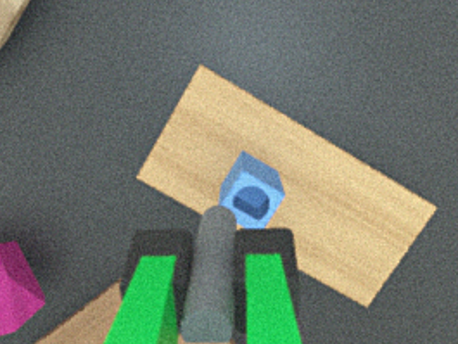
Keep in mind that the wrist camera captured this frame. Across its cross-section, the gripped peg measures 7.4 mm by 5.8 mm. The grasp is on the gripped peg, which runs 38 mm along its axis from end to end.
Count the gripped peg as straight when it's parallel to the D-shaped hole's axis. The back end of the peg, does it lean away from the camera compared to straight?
Yes

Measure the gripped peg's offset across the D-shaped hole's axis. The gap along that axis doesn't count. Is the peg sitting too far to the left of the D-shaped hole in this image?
Yes

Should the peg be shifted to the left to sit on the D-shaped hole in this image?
No

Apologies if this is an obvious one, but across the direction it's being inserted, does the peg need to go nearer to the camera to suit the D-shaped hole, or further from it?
nearer

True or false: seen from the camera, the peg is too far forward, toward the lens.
False

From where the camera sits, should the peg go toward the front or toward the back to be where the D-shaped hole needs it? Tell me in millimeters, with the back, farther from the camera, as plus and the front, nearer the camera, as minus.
-2.5 mm

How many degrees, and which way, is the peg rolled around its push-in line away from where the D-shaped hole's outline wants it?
32° counterclockwise.
